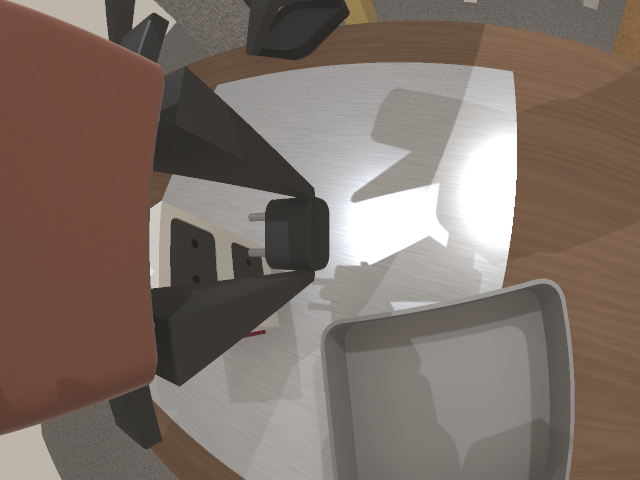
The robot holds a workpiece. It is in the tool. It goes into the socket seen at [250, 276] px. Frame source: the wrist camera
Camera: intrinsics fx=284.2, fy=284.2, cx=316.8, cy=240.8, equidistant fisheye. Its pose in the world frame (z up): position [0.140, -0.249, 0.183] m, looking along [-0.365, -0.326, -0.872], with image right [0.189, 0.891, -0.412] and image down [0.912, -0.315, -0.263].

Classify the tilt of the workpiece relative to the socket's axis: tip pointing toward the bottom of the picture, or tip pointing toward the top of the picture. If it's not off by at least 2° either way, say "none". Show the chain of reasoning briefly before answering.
Tip at [249, 234]
30 mm back along its center line: [298, 234]
If it were straight, that would be at [297, 215]
The difference has a component of 18.3 px toward the bottom of the picture
At about 2.01 px/mm, that's 18.3 / 2.01 = 9.1 mm
Its back end leans asin(9.1 / 30) = 18° that way, so its tip points toward the top of the picture
So: up

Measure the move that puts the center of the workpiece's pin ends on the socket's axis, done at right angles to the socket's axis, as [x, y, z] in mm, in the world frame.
[15.8, 0.0, -20.3]

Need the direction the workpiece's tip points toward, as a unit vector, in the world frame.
[-0.32, -0.95, 0.03]

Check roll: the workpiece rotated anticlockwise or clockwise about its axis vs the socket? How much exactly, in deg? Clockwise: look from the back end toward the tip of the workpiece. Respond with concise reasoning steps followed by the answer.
Across its tip, its midline runs from [249, 256] to [250, 213]
Matched to the socket, that would run from [246, 255] to [253, 214]
So it's rolled about 16° anticlockwise
So: anticlockwise, 16°

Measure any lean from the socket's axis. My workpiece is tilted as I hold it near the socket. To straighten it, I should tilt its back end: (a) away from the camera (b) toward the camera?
a

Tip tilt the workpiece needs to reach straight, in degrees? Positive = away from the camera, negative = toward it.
-6°

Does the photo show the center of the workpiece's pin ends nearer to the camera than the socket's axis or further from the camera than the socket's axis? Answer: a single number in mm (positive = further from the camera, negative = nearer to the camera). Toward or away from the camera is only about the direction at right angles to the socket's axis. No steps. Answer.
-12.0

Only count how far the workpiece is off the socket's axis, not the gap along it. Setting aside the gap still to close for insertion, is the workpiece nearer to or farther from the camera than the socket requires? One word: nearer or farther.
nearer

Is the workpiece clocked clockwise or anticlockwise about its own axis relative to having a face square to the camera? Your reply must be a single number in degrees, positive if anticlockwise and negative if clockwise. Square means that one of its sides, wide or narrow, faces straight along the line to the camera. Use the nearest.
-2

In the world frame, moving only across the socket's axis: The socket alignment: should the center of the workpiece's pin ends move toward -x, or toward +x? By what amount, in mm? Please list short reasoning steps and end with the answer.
Move toward the bottom of the picture ≈ 22.8 mm, along [0.91, 0.00, -0.41]
Move further from the camera ≈ 12.0 mm, along [-0.41, 0.00, -0.91]
x: 22.8 × 0.91 + 12.0 × -0.41 = 15.8 mm
So: +x, 15.8 mm

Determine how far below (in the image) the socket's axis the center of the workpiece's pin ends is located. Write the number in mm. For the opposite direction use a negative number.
-22.8

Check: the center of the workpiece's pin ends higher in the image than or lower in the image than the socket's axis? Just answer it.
higher

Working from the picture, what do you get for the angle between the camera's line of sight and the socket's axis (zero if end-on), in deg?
56°

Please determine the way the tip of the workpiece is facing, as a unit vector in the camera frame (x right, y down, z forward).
[-0.92, 0.00, 0.40]

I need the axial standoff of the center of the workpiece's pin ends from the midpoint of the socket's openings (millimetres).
17.4 mm

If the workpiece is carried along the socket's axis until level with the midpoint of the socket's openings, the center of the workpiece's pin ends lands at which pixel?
[226, 244]
